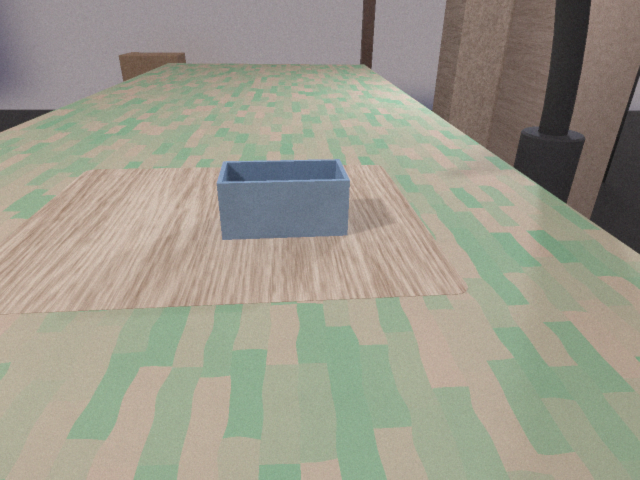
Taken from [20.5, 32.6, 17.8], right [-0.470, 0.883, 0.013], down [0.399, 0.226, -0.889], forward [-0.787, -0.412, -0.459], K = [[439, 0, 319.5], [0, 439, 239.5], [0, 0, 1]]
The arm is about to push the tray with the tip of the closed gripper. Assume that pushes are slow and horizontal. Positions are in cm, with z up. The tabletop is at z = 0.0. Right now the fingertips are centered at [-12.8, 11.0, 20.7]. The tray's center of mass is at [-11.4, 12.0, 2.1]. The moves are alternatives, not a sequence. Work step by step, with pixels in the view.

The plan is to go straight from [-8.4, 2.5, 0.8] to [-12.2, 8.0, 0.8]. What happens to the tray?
Center of mass: [283, 202]
Path: [185, 206] to [253, 204]
Looking along the push, its line passes 2.9 cm left of the center of mass.
Pushing on the left turns it clockwise.
Answer: It slides, and turns clockwise by about 5° (seen from above).

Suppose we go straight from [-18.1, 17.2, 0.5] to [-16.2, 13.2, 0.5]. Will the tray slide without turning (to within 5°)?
Center of mass: [283, 202]
Path: [362, 205] to [319, 204]
Looking along the push, its line passes 3.8 cm right of the center of mass.
Pushing on the right turns it counterclockwise.
Answer: No

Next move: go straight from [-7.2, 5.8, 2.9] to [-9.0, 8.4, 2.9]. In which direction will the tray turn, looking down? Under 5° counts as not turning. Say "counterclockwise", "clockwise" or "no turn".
Center of mass: [283, 202]
Path: [200, 197] to [235, 196]
The line of the push goes through the center of mass.
That leaves almost no lever to turn it.
Answer: no turn

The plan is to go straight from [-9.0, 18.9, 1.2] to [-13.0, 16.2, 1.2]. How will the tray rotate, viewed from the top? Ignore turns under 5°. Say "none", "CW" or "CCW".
Center of mass: [283, 202]
Path: [338, 238] to [331, 214]
Looking along the push, its line passes 4.3 cm right of the center of mass.
Pushing on the right turns it counterclockwise.
Answer: CCW

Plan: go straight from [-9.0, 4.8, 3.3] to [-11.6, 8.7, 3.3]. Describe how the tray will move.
Center of mass: [283, 202]
Path: [205, 185] to [255, 184]
Looking along the push, its line passes 2.0 cm left of the center of mass.
Pushing on the left turns it clockwise.
Answer: It slides, and turns clockwise by about 10° (seen from above).

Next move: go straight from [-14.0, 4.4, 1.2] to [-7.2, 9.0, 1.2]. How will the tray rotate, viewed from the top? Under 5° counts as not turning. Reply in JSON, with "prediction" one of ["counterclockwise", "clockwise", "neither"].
Center of mass: [283, 202]
Path: [236, 188] to [230, 221]
Looking along the push, its line passes 4.8 cm right of the center of mass.
Pushing on the right turns it counterclockwise.
Answer: {"prediction": "counterclockwise"}

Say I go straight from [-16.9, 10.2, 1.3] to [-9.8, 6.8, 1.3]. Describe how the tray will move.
Center of mass: [283, 202]
Path: [297, 189] to [228, 206]
Looking along the push, its line passes 4.0 cm right of the center of mass.
Pushing on the right turns it counterclockwise.
Answer: It slides, and turns counterclockwise by about 20° (seen from above).
